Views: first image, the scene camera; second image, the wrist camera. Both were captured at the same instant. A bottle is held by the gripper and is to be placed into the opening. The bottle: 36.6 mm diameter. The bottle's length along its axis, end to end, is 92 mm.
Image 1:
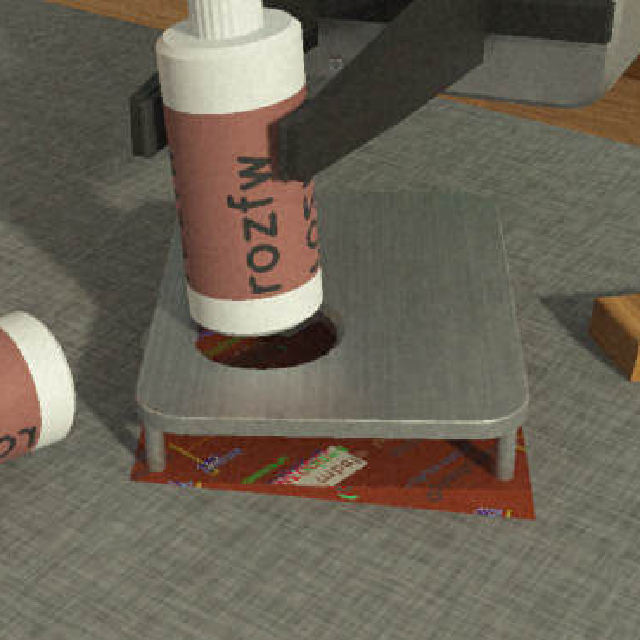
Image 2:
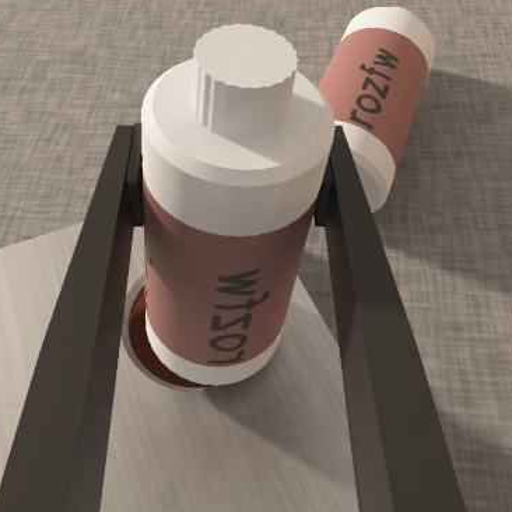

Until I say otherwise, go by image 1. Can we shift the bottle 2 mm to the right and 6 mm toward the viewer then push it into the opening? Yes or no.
No. Tilt the bottle's rear end 4 degrees to the right and 2 degrees toward the viewer, pivoting on its leading end. Then make that move, and slide it straight in.
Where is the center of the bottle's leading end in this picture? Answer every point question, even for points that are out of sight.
(256, 308)
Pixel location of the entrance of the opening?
(265, 329)
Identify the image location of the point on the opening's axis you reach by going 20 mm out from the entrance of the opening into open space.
(264, 264)
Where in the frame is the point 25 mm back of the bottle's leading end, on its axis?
(247, 226)
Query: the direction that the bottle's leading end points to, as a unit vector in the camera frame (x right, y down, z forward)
[0.17, 0.85, 0.49]
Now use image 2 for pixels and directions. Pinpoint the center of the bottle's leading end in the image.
(213, 322)
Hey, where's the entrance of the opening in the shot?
(197, 315)
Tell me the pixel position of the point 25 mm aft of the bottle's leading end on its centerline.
(219, 270)
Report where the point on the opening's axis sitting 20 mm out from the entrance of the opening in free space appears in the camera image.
(194, 275)
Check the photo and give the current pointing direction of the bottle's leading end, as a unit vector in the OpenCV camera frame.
[-0.08, 0.72, 0.69]
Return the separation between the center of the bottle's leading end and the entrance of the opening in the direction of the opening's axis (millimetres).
3
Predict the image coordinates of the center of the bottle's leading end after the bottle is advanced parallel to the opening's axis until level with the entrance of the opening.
(213, 328)
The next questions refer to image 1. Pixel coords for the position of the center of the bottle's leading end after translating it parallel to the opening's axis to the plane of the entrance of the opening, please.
(256, 319)
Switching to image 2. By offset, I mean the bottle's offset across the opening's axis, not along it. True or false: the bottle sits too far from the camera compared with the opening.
False
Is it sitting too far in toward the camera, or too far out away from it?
Too far in toward the camera
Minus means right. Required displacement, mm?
4 mm
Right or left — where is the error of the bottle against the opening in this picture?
Right
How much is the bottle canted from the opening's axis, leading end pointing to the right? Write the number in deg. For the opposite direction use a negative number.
-4
